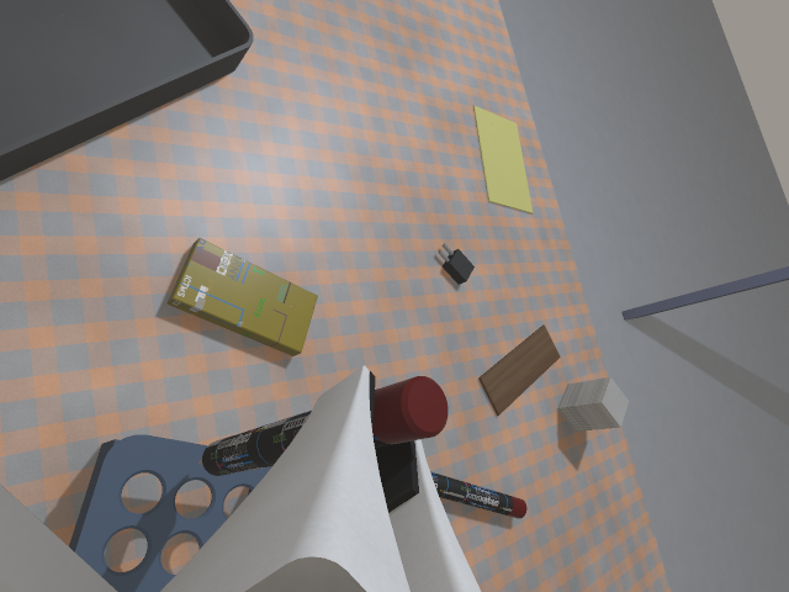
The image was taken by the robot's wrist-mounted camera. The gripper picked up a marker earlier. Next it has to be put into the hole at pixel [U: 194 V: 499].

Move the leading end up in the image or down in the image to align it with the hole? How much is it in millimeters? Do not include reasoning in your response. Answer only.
Down, 14 mm
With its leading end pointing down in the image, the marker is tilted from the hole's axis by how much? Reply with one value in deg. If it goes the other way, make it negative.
3
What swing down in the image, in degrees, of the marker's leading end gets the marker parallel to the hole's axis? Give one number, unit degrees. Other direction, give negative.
-3
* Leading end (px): (200, 462)
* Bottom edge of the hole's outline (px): (193, 519)
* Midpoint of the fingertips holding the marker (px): (369, 412)
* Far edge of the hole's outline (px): (213, 498)
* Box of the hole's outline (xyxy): [175, 479, 213, 519]
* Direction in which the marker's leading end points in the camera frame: [-0.60, 0.32, 0.73]
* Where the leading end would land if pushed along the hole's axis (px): (195, 463)
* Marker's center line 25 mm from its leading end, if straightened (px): (221, 460)
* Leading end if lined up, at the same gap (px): (200, 499)
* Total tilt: 3°
